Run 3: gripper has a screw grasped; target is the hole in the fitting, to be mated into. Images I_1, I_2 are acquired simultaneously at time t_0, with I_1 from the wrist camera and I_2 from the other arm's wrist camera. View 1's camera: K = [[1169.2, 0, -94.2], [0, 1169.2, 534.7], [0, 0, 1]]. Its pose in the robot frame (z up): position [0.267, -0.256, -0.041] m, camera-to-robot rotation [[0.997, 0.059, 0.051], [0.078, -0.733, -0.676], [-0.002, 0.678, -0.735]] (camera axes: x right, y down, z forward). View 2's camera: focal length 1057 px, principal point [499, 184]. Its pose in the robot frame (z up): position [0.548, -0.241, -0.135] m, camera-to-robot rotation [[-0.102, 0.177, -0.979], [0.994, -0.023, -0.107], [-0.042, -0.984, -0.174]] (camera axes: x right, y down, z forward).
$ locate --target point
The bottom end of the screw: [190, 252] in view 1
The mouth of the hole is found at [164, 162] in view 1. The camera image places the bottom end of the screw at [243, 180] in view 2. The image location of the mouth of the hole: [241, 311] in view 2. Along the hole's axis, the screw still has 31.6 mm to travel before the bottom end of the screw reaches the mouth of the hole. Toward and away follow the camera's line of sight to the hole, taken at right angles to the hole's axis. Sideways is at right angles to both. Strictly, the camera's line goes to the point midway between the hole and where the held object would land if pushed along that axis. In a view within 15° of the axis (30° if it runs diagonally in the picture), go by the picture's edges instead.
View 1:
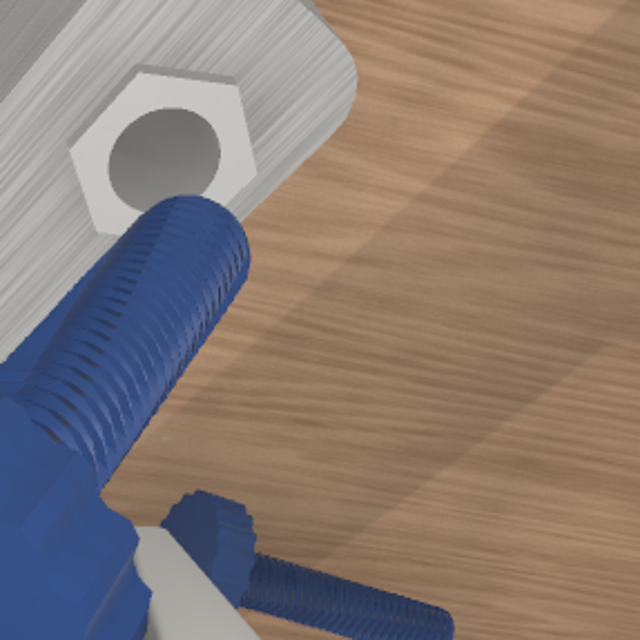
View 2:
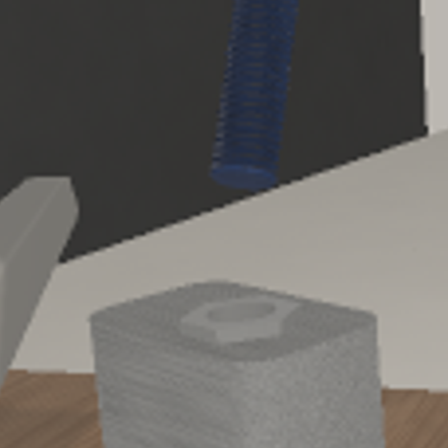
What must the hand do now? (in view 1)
Swing the screw's tail end 23° to the right and 17° away from the viewer, pivoting on its tip. Shift the screw 0.8 mm to the right and 3.2 mm away from the viewer. Then guide it straight in.
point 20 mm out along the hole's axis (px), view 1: [187, 227]
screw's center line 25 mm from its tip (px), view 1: [124, 335]
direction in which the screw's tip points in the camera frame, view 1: [0.47, -0.54, 0.70]
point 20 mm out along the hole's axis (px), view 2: [234, 230]
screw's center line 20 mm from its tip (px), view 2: [253, 102]
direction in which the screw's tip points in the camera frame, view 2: [-0.05, 0.95, -0.30]
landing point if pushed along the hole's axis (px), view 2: [254, 308]
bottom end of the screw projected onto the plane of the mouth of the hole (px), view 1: [152, 145]

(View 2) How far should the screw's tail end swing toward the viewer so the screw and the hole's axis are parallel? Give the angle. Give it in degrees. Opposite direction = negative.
26

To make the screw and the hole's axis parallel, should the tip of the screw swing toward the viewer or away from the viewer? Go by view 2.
away

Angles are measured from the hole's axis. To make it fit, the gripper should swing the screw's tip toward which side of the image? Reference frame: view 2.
Right

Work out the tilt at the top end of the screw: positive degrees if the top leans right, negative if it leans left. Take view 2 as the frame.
+12°
